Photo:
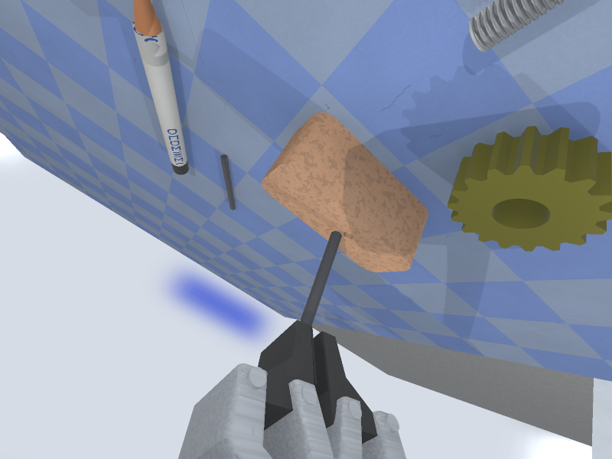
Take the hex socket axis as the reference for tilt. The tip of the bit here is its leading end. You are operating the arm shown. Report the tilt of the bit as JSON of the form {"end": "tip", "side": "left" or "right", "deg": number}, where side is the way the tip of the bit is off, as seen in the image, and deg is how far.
{"end": "tip", "side": "left", "deg": 6}

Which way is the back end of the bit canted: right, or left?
It's canted right.

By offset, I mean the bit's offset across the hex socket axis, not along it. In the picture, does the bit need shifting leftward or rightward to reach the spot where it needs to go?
It needs shifting rightward.

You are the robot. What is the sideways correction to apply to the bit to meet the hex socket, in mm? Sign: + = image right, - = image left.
+4.4 mm

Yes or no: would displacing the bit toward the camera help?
No

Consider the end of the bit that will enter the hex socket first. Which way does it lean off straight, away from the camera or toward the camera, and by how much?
Toward the camera, 3°

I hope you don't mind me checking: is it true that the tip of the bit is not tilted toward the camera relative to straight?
No
